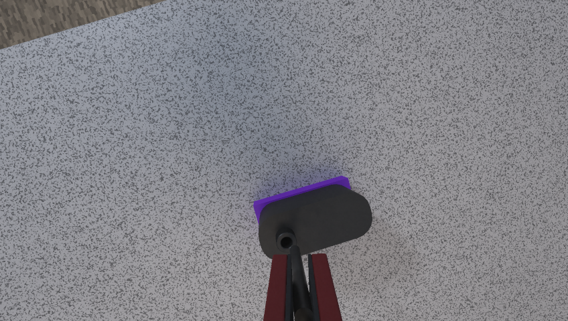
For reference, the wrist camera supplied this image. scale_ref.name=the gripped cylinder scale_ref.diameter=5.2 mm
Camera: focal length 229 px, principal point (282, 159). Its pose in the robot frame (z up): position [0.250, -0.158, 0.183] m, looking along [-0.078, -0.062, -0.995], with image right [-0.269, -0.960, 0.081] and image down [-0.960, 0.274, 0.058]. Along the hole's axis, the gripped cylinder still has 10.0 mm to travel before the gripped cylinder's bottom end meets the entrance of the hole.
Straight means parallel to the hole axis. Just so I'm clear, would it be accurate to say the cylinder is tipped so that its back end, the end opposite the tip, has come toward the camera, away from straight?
Yes
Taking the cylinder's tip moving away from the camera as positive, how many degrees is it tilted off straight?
9°
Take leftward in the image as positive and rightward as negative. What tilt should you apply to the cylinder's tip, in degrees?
3°
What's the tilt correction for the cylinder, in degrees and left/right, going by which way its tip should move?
3° left
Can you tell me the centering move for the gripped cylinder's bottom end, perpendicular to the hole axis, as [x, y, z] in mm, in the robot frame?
[0.6, 3.1, 0.0]
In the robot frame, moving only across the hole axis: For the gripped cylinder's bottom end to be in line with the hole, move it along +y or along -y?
+y
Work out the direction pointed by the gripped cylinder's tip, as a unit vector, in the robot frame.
[-0.16, -0.05, -0.99]
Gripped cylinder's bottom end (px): (294, 250)
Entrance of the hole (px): (286, 242)
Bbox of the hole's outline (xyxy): [281, 237, 292, 248]
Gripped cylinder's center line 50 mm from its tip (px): (302, 303)
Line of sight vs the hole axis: 24°
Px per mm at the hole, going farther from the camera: 1.8
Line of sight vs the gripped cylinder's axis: 17°
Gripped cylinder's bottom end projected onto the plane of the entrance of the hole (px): (292, 242)
